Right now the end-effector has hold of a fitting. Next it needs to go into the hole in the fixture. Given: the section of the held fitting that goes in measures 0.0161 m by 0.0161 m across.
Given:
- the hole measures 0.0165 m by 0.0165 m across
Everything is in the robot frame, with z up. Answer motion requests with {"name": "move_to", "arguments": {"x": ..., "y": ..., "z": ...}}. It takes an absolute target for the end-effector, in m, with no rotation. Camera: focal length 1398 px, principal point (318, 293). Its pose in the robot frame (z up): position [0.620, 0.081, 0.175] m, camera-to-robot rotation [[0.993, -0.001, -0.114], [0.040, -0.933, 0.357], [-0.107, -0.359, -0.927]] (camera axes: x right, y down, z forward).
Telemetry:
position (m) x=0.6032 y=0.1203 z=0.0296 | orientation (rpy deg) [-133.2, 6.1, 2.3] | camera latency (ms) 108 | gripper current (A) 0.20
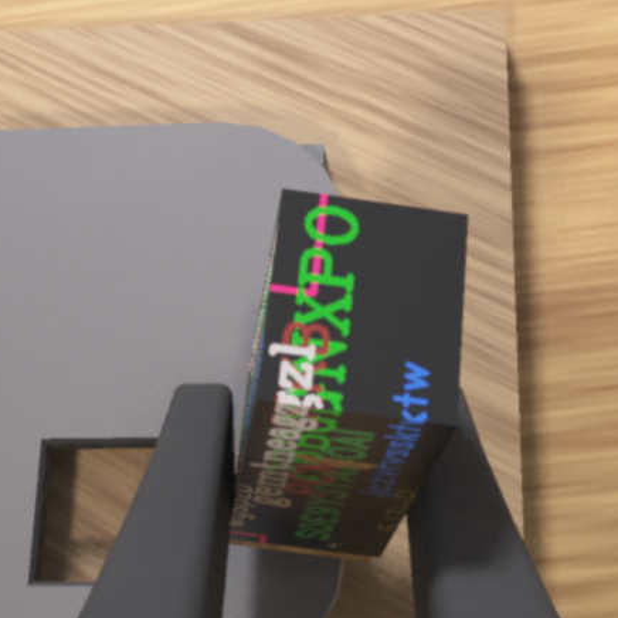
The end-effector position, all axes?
x=0.6032 y=0.1203 z=0.0296

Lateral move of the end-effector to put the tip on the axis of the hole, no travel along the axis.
{"name": "move_to", "arguments": {"x": 0.5797, "y": 0.1176, "z": 0.0296}}
